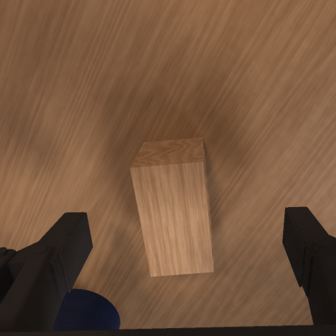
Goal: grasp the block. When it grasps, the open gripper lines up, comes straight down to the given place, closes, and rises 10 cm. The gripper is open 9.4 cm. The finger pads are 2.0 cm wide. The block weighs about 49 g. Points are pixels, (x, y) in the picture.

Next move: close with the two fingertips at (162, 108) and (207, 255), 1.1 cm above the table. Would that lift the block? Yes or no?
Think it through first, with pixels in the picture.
Way in: clear.
The fingers overlap it by 2.7 cm from their tips.
Width at the pads: 6.5 cm
Once gripped, the pads press on it head-on.
Weight: about 49 g
Center of mass: (177, 205), 0.9 cm horizontally from the middle of where it's gripped
The pads can hold that.
Answer: Yes
